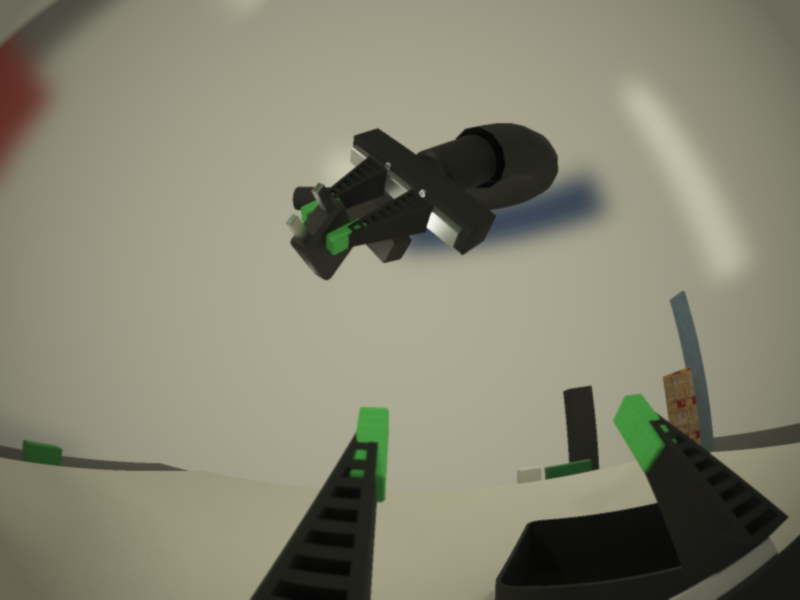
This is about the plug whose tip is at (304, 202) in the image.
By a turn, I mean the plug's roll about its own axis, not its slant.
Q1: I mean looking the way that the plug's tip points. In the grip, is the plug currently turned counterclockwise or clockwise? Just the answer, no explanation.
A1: clockwise

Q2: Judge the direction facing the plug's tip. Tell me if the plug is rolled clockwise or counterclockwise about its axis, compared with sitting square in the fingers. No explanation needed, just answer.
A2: counterclockwise
